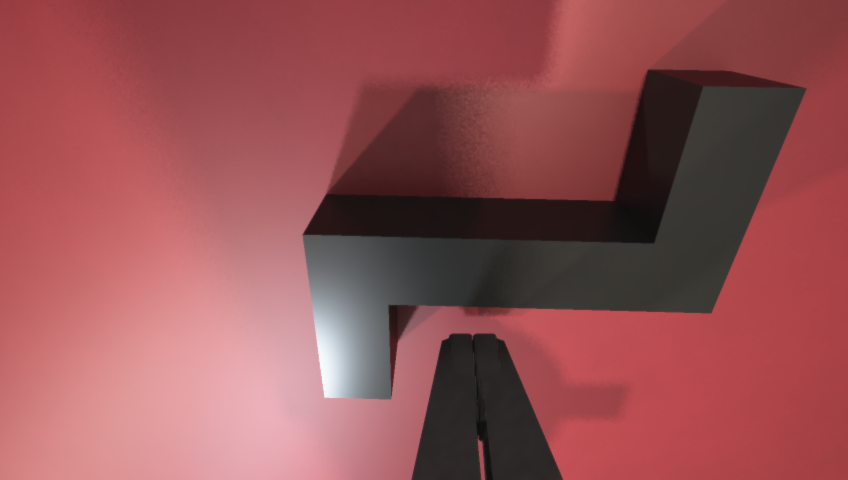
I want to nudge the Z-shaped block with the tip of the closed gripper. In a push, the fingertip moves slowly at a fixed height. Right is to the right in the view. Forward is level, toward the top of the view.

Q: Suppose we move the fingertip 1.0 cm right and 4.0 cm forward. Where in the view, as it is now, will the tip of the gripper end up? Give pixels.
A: (518, 224)

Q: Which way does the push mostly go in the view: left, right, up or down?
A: up

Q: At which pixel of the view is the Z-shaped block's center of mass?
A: (507, 250)

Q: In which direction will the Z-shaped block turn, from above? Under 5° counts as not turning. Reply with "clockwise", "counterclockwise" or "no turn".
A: no turn
